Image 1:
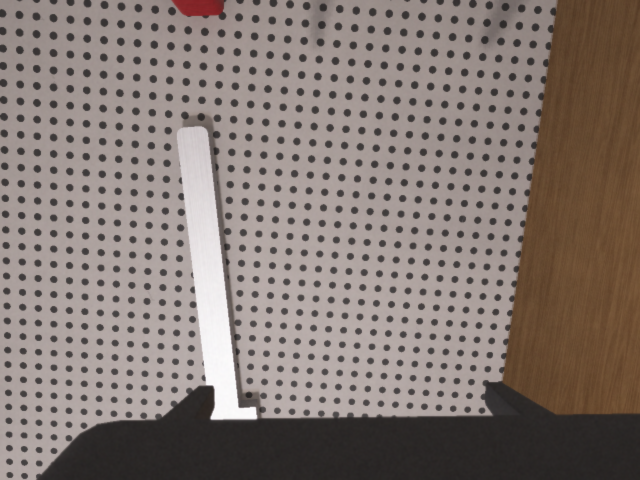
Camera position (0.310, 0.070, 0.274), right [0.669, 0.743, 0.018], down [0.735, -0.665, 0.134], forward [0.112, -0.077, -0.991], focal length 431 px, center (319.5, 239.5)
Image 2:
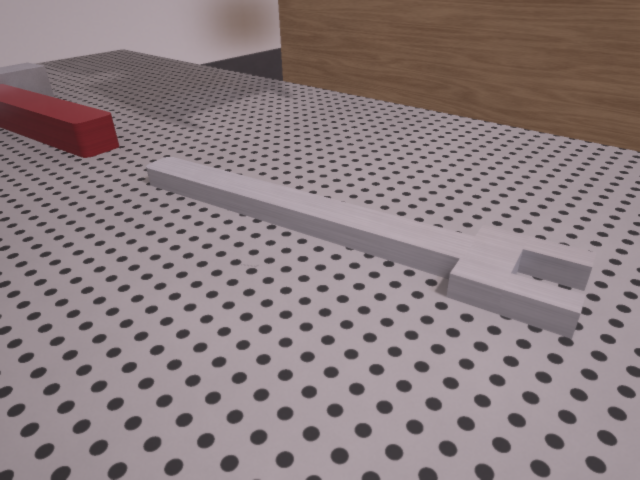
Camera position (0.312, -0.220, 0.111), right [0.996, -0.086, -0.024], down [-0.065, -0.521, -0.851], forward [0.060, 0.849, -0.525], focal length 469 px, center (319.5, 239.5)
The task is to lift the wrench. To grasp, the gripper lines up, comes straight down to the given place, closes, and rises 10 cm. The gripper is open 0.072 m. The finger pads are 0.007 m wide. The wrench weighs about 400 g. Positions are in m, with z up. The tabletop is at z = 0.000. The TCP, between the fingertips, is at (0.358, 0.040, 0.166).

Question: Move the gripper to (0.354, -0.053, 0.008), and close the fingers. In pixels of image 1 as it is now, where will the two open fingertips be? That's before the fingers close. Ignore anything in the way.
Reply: (161, 360) and (272, 359)

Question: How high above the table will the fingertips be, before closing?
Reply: 0.008 m

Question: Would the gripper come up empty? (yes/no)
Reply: no
